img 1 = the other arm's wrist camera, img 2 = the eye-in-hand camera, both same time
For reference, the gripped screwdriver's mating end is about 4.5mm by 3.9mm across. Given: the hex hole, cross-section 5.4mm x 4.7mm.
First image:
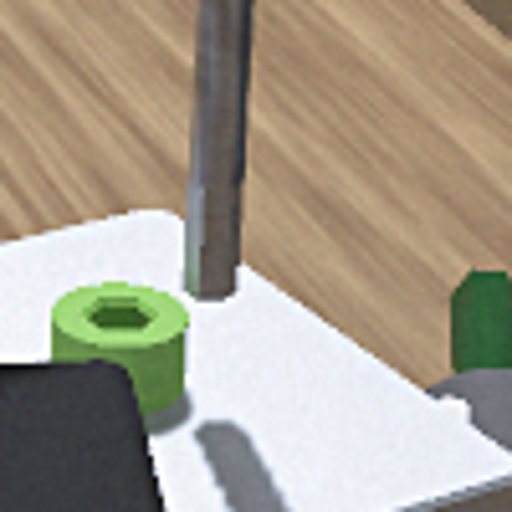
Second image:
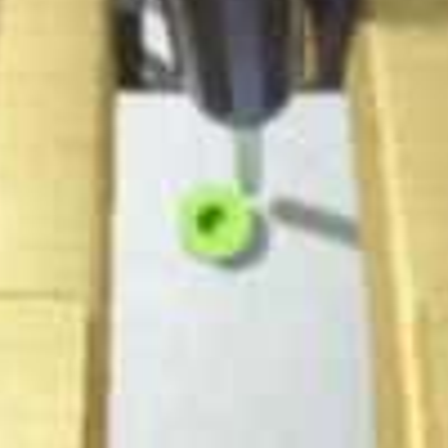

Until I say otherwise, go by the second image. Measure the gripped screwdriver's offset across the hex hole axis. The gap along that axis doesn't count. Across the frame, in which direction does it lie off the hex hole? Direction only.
right
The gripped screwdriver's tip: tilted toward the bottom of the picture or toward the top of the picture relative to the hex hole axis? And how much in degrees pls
down, 3°
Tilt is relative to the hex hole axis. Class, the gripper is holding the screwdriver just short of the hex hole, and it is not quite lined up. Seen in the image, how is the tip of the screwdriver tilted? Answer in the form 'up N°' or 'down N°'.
down 3°
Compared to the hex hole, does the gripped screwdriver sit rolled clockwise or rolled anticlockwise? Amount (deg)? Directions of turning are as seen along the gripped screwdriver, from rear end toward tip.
Unclear from this view: probably between 18° clockwise and 14° anticlockwise. A closer look or another angle would help.
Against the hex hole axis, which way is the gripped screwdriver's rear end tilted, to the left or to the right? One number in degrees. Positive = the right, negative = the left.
-4
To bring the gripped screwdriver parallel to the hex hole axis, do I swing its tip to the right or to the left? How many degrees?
left, 4°
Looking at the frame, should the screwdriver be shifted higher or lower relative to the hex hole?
Lower
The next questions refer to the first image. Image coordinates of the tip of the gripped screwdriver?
x=209, y=293
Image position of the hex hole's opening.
x=120, y=313
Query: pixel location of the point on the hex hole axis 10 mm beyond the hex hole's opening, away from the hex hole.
x=124, y=204
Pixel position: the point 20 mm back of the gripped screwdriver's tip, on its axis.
x=222, y=59
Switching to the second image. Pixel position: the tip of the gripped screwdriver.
x=250, y=184
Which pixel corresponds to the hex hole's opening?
x=213, y=220
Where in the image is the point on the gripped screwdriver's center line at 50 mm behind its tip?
x=241, y=75
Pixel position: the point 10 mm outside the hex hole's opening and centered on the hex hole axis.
x=214, y=208
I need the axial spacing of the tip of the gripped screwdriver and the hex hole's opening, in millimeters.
3.2 mm
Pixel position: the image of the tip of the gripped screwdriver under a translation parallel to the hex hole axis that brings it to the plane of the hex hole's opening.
x=249, y=188
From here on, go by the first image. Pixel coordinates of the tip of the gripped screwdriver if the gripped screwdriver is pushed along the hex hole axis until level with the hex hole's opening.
x=207, y=328
